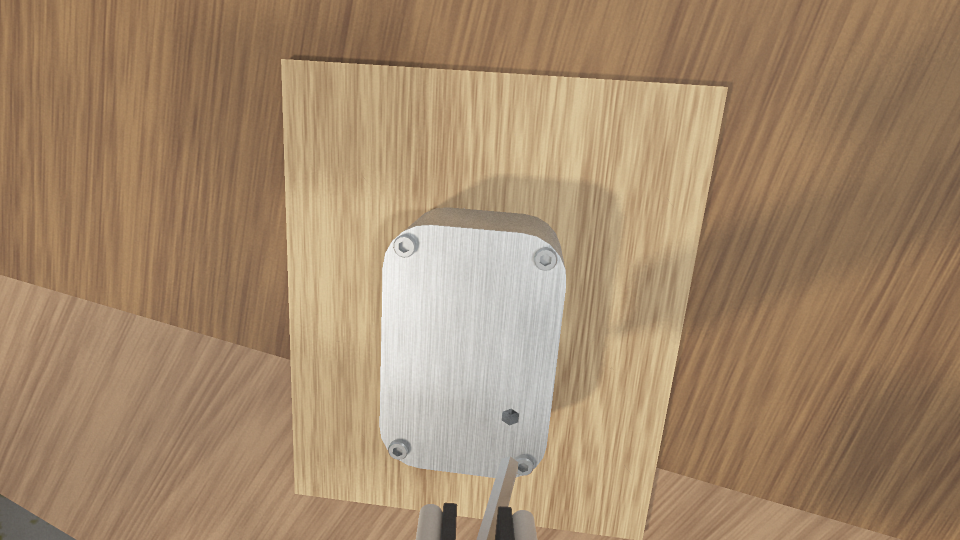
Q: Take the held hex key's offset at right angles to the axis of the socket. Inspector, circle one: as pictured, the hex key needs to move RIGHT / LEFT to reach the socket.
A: Left
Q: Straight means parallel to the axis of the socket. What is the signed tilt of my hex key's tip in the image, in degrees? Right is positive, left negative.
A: 7°
